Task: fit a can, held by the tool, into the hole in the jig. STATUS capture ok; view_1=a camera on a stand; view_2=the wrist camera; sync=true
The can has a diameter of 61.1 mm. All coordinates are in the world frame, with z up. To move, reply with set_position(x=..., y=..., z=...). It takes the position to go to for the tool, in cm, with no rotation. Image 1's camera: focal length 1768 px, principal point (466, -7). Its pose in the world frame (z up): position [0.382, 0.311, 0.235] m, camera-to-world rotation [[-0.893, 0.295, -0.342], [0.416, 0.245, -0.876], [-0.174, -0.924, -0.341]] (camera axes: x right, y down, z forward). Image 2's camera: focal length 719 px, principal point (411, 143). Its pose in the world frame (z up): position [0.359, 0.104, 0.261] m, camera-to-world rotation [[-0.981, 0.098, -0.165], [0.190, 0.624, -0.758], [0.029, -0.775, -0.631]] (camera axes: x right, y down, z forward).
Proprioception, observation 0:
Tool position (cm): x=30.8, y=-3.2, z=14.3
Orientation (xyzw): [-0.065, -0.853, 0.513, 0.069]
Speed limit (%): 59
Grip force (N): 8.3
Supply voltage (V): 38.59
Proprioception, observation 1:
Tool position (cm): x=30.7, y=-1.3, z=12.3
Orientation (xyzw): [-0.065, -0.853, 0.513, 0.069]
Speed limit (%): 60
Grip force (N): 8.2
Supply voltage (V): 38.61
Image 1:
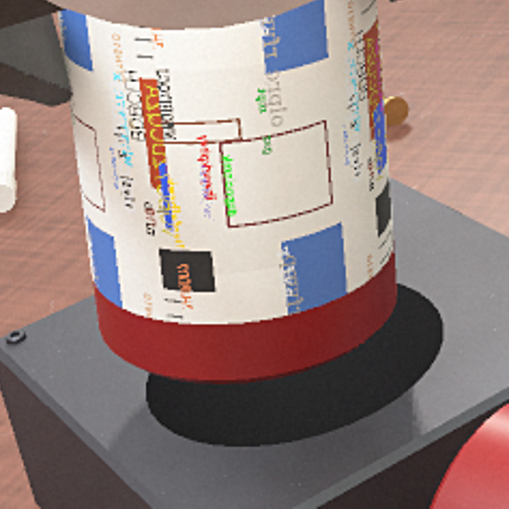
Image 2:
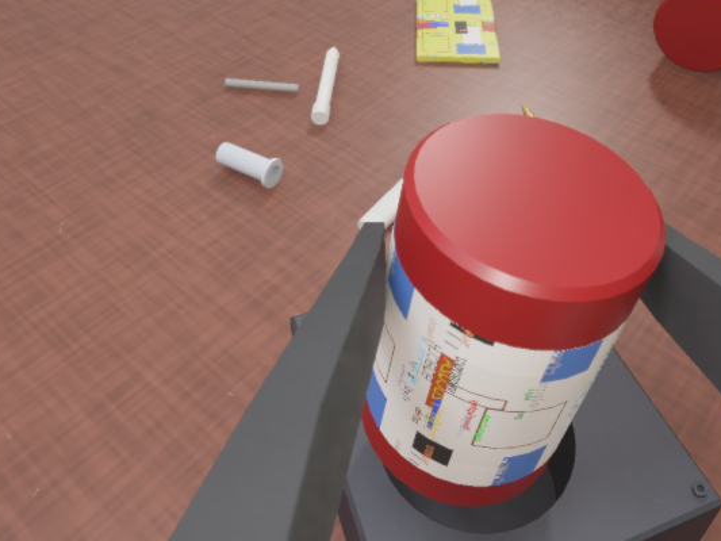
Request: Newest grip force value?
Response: 8.2 N

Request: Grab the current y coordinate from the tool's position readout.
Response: -1.3

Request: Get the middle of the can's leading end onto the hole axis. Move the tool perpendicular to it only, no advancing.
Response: set_position(x=30.0, y=-1.2, z=12.3)
